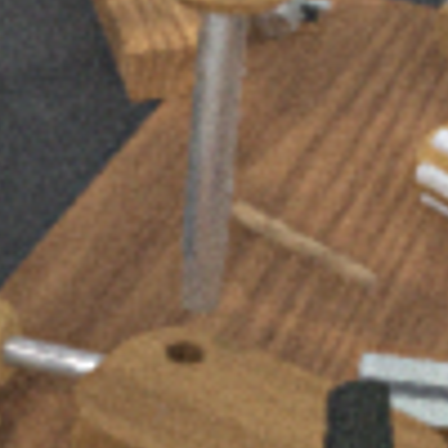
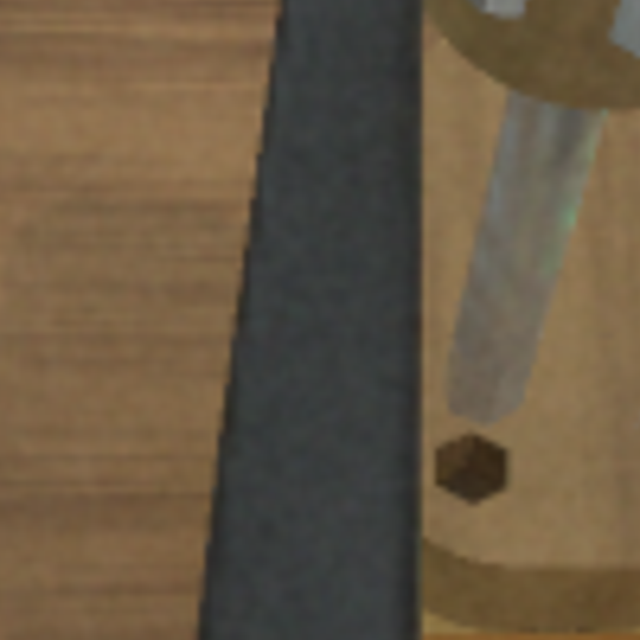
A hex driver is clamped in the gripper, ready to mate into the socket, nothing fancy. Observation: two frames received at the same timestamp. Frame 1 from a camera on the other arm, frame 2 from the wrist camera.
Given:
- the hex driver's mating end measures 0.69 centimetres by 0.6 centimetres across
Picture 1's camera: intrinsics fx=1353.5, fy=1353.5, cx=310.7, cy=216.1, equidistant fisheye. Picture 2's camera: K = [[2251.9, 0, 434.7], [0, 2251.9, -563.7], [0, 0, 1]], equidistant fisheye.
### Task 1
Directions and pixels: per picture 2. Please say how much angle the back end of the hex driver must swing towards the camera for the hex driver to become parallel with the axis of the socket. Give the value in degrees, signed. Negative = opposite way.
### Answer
1

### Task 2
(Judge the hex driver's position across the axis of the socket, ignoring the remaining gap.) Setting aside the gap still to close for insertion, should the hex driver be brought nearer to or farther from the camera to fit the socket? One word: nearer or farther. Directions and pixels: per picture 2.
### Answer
nearer

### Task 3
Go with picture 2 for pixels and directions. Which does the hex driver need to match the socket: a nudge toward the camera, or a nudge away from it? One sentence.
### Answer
It needs a nudge toward the camera.

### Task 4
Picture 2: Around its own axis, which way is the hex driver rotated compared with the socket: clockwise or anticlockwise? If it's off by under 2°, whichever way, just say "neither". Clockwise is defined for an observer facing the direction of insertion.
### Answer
anticlockwise

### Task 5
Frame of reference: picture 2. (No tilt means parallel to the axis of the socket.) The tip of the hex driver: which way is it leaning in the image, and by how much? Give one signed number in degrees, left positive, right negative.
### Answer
3°
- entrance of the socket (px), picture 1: [185, 353]
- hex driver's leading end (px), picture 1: [199, 304]
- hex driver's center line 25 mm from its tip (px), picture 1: [210, 167]
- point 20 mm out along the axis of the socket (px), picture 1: [195, 248]
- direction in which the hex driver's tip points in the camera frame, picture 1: [-0.11, 0.85, 0.52]
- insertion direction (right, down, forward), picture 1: [-0.13, 0.87, 0.47]
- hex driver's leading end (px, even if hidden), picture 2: [481, 393]
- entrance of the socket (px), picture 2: [472, 467]
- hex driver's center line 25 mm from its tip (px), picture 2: [523, 234]
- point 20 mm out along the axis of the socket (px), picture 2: [489, 357]
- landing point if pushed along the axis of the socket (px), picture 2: [472, 448]
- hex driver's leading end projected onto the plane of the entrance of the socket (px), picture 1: [194, 357]

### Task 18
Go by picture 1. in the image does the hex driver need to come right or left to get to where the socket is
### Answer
left

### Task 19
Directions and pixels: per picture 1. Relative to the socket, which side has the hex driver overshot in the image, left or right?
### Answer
Right

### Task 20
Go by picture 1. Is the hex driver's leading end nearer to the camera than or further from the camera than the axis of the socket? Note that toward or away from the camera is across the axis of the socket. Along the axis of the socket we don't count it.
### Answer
nearer

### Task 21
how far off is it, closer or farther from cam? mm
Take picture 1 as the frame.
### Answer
closer, 0.9 mm
